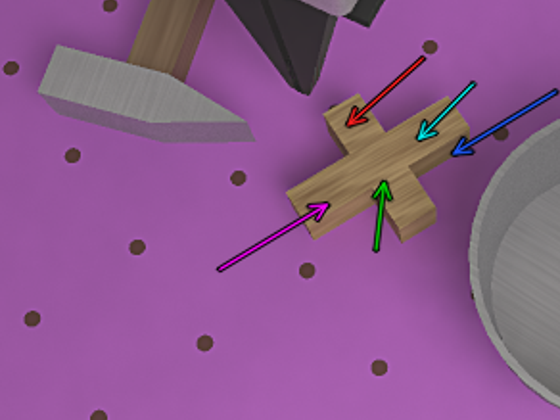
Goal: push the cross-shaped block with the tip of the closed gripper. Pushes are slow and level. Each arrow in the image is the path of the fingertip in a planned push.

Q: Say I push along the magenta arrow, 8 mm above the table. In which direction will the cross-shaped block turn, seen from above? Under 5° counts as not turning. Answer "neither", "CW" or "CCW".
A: neither
